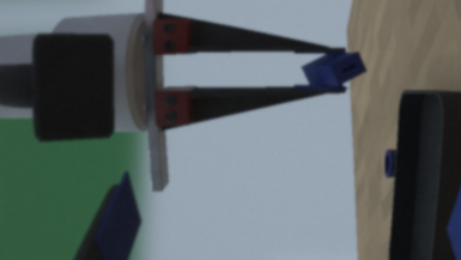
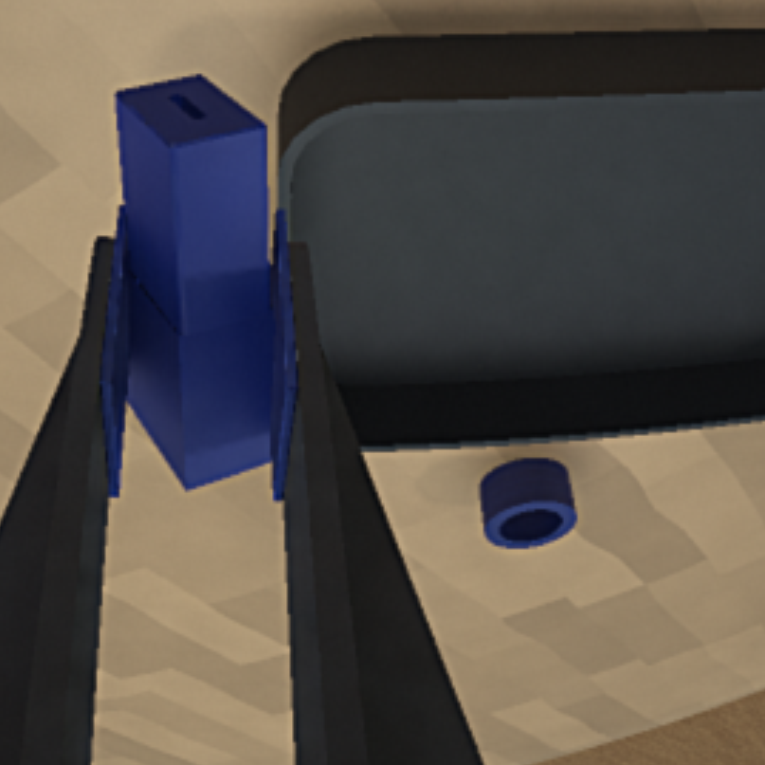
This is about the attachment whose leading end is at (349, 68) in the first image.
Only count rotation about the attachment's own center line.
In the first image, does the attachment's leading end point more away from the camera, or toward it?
toward

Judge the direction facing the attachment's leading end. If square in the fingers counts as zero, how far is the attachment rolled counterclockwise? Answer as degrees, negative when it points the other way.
25

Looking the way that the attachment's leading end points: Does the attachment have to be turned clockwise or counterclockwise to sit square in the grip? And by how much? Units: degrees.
counterclockwise, 25°
